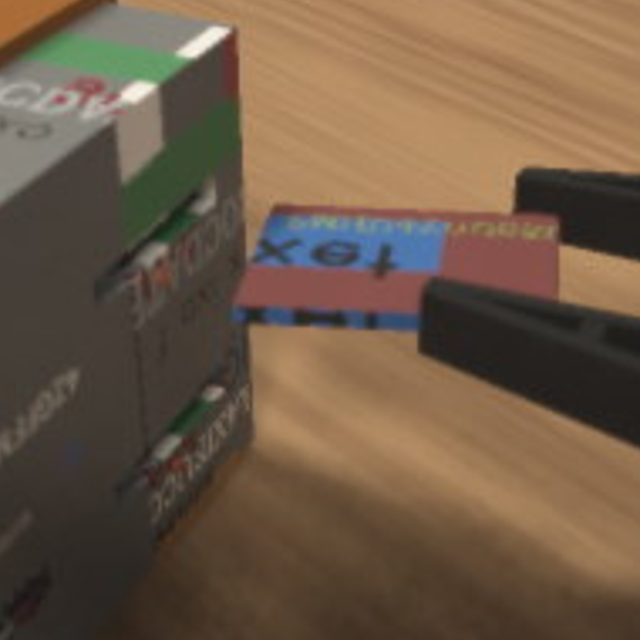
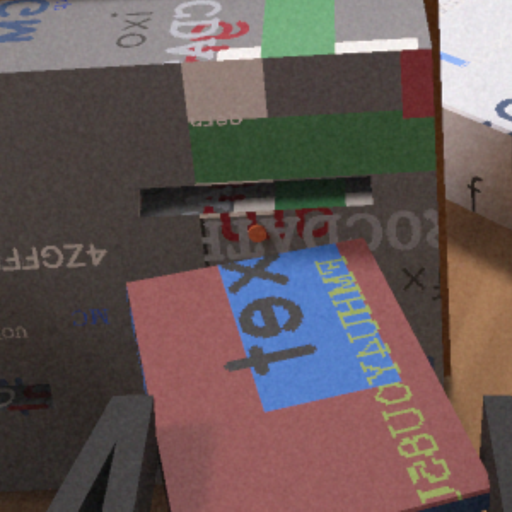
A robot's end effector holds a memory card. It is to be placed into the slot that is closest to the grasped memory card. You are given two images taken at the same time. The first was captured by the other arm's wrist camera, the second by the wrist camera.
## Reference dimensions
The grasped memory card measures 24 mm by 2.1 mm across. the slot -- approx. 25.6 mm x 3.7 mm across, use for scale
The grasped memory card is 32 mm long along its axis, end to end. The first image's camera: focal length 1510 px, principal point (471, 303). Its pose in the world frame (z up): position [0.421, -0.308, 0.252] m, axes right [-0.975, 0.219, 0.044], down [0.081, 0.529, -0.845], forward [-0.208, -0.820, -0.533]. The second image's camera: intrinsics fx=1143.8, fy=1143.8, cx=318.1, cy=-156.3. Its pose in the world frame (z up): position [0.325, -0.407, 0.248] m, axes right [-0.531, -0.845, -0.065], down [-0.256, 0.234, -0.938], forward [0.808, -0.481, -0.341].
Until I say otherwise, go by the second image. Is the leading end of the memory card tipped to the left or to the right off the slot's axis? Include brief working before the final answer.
Leading end at (247, 267)
20 mm back along its center line: (301, 417)
If it were straight, that would be at (234, 433)
The difference has a component of 66.2 px to the right
At about 12.05 px/mm, that's 66.2 / 12.05 = 5.5 mm
Its back end leans asin(5.5 / 20) = 16° that way, so its leading end points to the left
Answer: left

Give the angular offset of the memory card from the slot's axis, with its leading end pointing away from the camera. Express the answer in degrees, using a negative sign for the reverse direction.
4

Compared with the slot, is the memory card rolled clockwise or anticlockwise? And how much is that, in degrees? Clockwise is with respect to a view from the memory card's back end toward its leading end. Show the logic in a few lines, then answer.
Across its leading end, its midline runs from (126, 290) to (362, 245)
Matched to the slot, that would run from (127, 297) to (362, 238)
So it's rolled about 4° clockwise
Answer: clockwise, 4°

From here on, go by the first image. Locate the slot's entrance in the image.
(158, 239)

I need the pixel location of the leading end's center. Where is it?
(253, 260)

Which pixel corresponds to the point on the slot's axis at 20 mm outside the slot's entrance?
(329, 278)

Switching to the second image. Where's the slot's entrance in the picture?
(254, 196)

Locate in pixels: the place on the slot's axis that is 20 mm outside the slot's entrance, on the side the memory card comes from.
(242, 333)

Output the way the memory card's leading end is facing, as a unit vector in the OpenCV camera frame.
[-0.28, -0.28, 0.92]

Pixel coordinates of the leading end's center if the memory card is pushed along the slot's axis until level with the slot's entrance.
(254, 195)

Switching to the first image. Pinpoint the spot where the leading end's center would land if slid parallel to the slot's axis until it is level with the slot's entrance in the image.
(158, 238)

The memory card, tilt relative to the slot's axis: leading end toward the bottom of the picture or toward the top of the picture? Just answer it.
down

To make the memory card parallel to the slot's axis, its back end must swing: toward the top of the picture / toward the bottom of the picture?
down
